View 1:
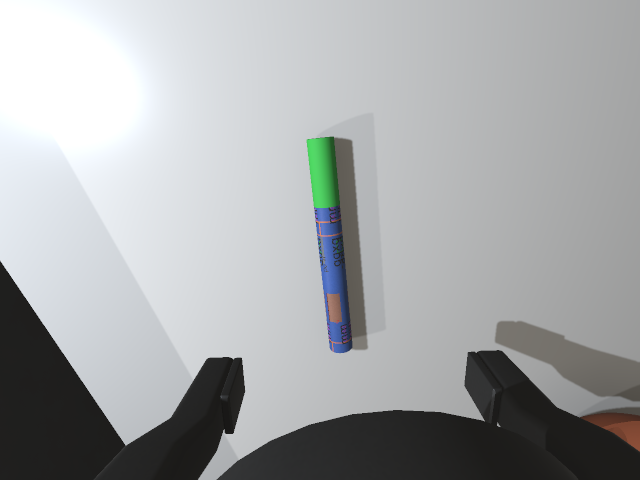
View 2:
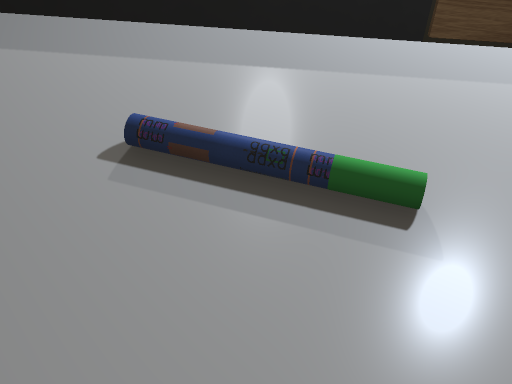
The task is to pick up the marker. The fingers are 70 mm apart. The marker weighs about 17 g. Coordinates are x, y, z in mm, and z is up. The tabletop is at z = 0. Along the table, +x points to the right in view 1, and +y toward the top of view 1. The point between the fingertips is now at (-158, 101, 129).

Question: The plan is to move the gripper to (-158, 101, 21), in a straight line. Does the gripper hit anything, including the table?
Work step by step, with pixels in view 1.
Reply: Path of the gripper's tip: (354, 371) to (336, 257)
Height above the table: 129 mm to 21 mm
Nothing is in the way.
Answer: No

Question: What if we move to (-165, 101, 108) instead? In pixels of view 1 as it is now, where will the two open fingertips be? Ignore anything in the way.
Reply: (237, 337) and (425, 332)

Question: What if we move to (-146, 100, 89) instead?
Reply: (290, 315) and (455, 311)

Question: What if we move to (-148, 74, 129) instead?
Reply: (278, 441) and (486, 435)
